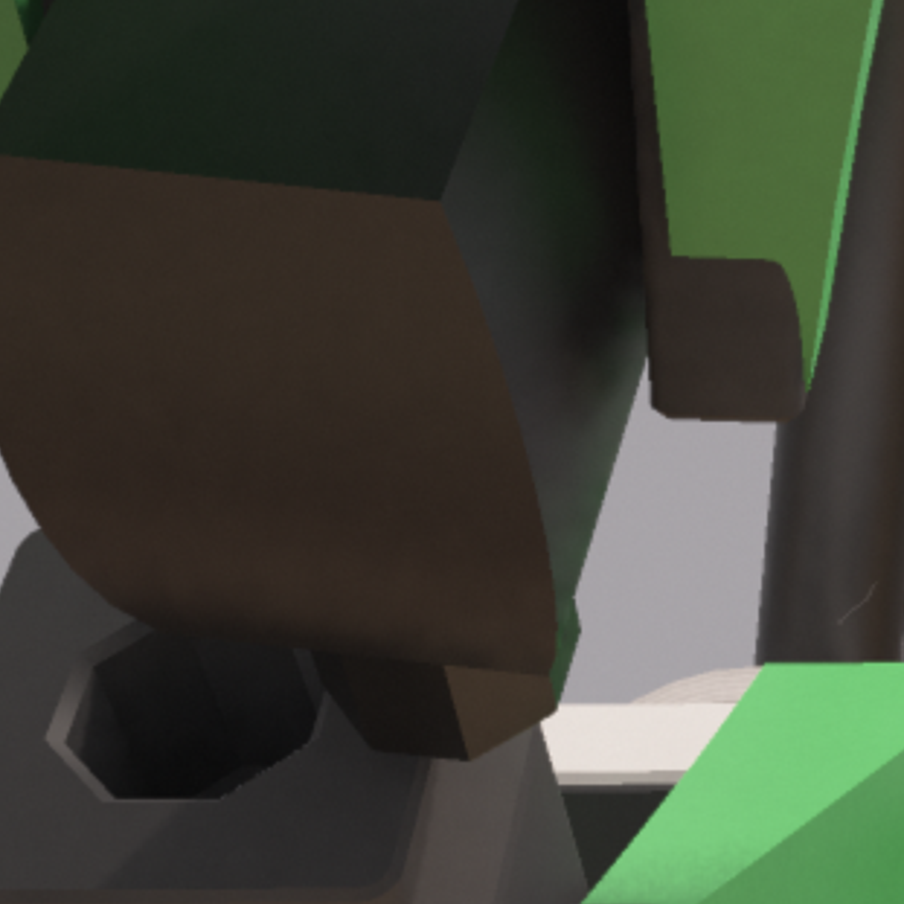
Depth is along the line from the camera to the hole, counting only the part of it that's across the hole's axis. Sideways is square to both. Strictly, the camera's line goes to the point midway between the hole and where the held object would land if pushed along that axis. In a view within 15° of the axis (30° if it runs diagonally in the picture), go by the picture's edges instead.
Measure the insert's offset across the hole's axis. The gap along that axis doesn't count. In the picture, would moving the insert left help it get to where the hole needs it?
Yes
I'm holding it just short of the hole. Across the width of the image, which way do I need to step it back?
To the left.
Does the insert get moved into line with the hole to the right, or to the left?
left
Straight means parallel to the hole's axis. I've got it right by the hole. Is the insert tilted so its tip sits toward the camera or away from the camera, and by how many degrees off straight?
Tip away from the camera, 7°
